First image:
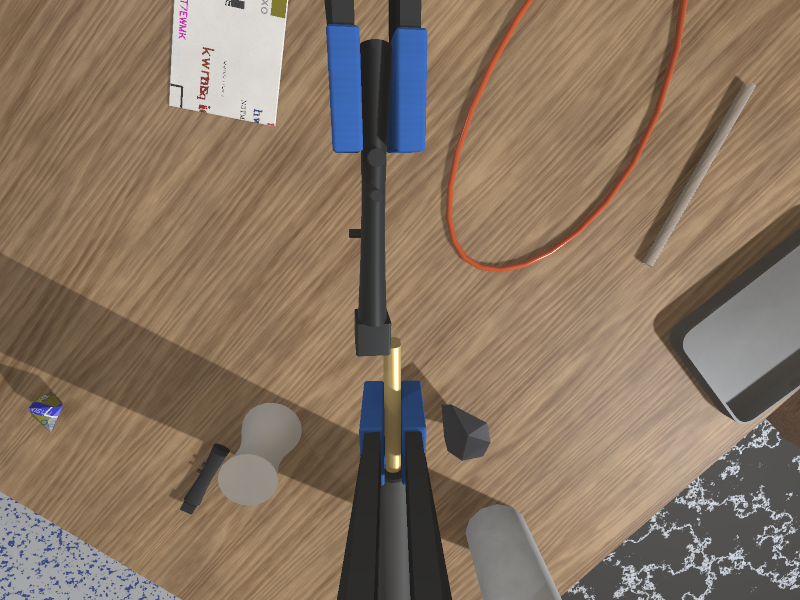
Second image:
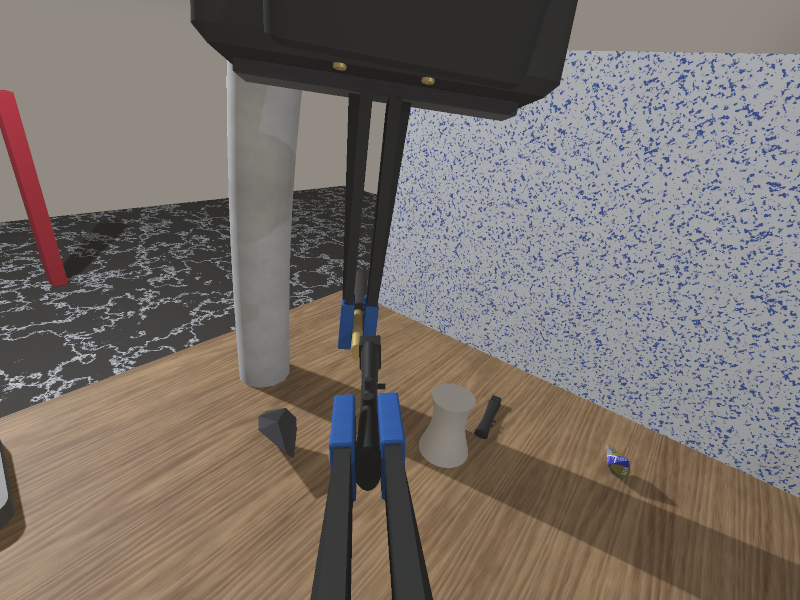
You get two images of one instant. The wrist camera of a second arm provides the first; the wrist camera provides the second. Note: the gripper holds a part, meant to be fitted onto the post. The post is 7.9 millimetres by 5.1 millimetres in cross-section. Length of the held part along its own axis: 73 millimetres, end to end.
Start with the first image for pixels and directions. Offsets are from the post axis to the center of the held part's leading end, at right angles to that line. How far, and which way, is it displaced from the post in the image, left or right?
5.7 mm left
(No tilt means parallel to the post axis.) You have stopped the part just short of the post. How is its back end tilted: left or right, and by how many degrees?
Right, 2°
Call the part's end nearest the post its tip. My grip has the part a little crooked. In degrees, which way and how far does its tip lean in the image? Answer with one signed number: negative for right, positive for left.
2°
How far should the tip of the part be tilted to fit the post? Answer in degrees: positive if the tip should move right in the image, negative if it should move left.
+2°
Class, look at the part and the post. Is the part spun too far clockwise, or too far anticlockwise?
anticlockwise
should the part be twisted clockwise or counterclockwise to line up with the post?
clockwise
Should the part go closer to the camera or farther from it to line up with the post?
Farther
